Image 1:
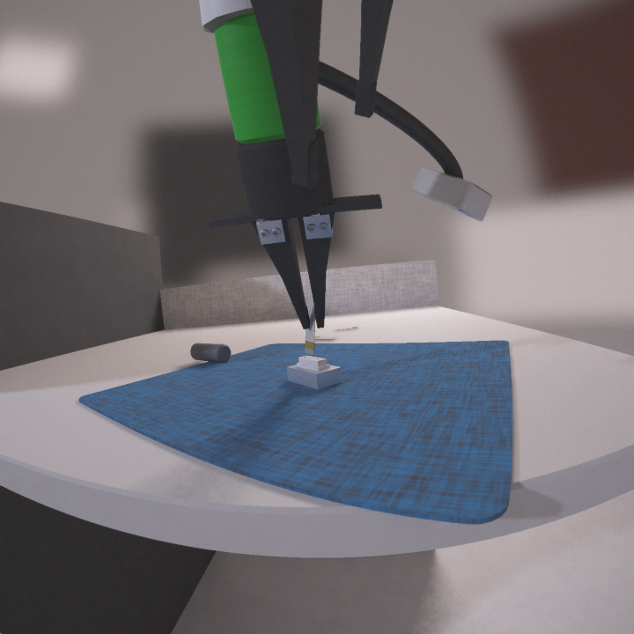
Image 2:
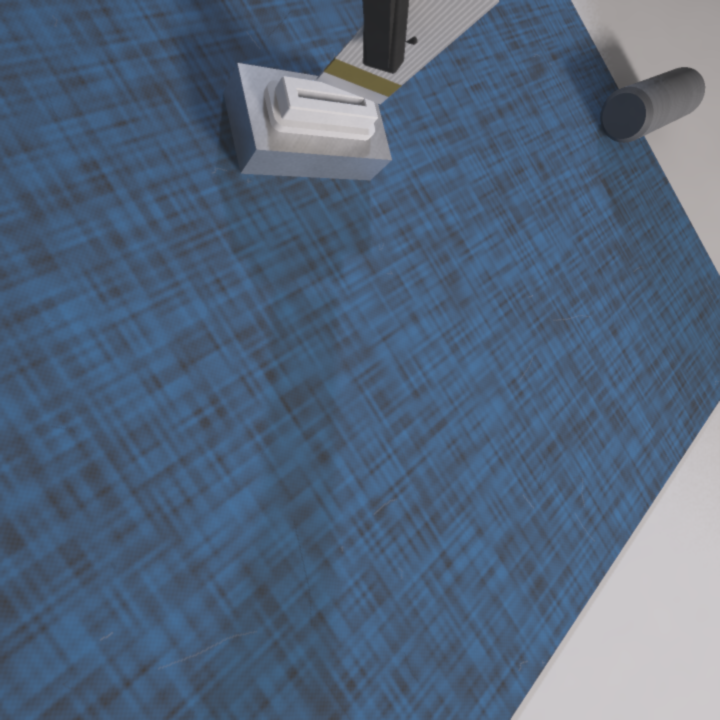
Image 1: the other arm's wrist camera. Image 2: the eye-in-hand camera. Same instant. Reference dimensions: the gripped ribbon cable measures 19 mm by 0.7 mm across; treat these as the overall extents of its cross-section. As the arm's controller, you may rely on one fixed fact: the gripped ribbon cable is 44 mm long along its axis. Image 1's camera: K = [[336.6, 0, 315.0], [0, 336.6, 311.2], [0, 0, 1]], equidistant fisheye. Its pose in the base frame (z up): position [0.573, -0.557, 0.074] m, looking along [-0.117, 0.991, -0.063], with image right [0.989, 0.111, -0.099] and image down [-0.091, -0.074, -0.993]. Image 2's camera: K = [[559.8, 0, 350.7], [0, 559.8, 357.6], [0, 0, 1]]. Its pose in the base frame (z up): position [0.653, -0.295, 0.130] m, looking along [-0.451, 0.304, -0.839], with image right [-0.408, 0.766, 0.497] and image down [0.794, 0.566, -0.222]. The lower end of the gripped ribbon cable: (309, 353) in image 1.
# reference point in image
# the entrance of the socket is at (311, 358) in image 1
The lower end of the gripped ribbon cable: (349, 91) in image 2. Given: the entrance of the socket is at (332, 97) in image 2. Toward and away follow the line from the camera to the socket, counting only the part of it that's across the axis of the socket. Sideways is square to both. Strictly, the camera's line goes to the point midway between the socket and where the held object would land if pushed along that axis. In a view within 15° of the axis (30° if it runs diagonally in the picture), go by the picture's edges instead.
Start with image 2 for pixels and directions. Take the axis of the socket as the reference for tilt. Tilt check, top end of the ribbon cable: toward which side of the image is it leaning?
Right
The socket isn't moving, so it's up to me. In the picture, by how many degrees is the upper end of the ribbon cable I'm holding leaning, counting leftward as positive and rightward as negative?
-5°
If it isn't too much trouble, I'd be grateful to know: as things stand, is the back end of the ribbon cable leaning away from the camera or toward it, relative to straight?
Toward
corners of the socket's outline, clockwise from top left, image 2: (297, 88), (364, 98), (365, 105), (298, 96)
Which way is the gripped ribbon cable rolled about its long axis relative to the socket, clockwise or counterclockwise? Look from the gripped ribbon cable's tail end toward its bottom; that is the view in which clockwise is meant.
clockwise
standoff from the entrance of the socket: 3.3 mm
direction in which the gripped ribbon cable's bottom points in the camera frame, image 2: [-0.50, 0.07, 0.86]
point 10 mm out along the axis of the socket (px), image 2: (351, 72)
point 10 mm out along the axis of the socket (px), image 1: (310, 346)
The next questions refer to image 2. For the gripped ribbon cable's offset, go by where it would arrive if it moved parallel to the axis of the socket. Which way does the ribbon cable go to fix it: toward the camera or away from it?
Toward the camera, 2.3 mm.
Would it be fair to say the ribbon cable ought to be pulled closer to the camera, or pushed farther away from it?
pulled
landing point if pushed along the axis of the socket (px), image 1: (309, 357)
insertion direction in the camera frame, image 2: [-0.50, 0.22, 0.84]
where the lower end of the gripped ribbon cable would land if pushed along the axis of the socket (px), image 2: (343, 99)
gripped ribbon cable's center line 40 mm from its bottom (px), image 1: (311, 304)
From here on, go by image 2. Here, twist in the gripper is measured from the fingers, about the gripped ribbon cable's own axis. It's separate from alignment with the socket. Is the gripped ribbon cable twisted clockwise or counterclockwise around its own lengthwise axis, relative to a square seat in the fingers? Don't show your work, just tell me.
counterclockwise
